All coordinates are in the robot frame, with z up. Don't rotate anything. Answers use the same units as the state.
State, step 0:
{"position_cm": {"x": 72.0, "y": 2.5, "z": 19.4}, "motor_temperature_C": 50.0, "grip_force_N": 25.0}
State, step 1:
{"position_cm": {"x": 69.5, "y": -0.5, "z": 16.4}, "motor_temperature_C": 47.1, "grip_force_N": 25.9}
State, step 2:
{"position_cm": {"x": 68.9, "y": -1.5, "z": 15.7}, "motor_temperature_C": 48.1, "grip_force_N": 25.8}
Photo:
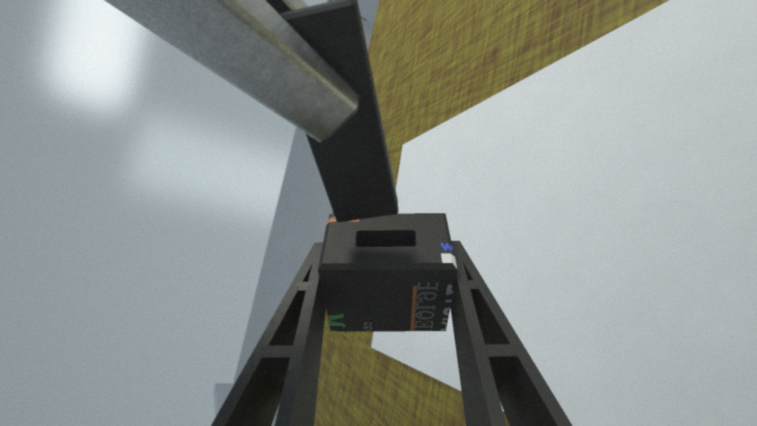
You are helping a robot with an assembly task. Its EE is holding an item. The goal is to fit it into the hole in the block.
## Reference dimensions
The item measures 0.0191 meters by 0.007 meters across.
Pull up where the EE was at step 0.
{"x": 72.0, "y": 2.5, "z": 19.4}
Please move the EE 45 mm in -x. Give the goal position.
{"x": 64.4, "y": -1.5, "z": 15.7}
